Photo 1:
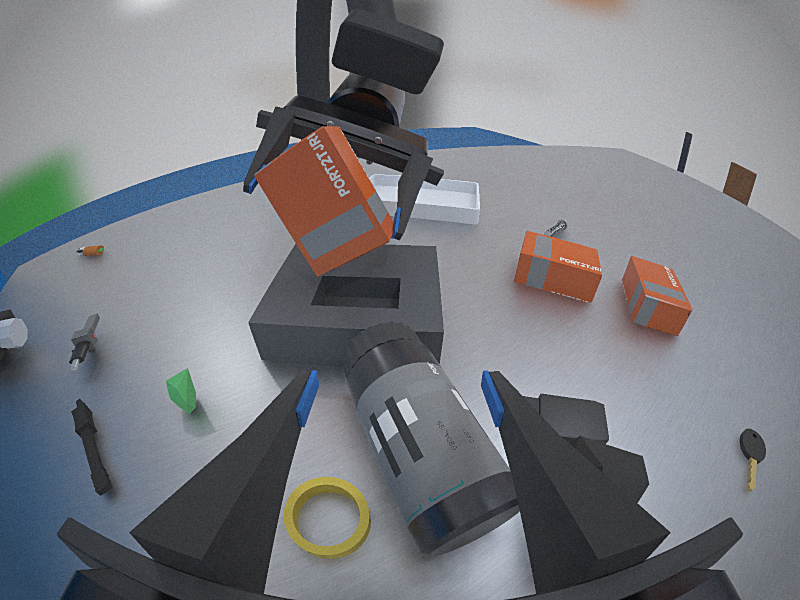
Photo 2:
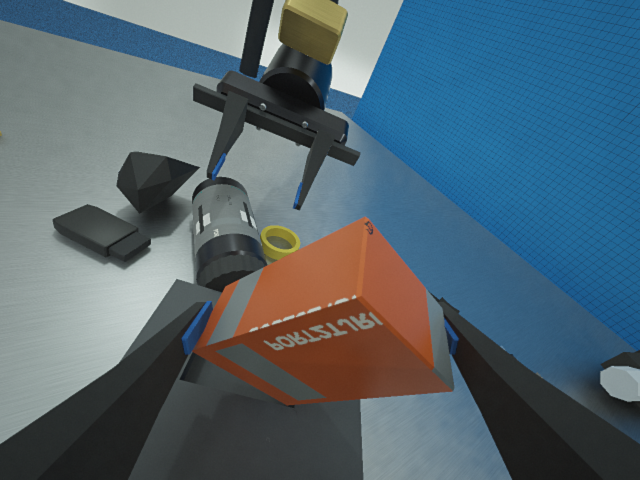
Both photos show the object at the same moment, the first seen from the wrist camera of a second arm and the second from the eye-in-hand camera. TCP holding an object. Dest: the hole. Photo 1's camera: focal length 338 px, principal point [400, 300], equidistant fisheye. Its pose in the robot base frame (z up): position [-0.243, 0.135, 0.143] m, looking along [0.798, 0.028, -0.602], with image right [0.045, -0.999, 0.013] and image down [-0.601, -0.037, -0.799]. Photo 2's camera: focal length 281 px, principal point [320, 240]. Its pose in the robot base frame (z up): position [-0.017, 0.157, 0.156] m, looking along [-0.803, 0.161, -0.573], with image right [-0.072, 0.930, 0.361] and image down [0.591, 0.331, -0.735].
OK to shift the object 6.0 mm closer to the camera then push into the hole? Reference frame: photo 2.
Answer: No. That move goes the wrong way. Tilt the object's back end 30° left and 6° farther from the camera, pivoting on its bottom. Shift the object 6.0 mm farther from the camera. Then guide it straight in.

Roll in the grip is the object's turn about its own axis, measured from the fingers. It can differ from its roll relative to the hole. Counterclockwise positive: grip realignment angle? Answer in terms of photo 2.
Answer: +16°
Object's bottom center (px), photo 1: [357, 251]
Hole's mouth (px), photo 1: [357, 291]
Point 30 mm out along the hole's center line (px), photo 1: [354, 245]
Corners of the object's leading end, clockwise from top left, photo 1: [332, 259], [395, 228], [389, 242], [319, 276]
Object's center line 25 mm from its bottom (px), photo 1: [334, 213]
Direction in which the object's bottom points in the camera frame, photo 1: [0.47, 0.80, 0.38]
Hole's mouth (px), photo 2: [248, 360]
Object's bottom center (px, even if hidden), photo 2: [255, 346]
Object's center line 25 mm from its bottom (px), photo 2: [300, 334]
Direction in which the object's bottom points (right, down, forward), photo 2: [-0.75, 0.38, 0.54]
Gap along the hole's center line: 22.7 mm
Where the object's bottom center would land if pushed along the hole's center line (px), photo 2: [243, 372]
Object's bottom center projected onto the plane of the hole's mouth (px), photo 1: [360, 285]
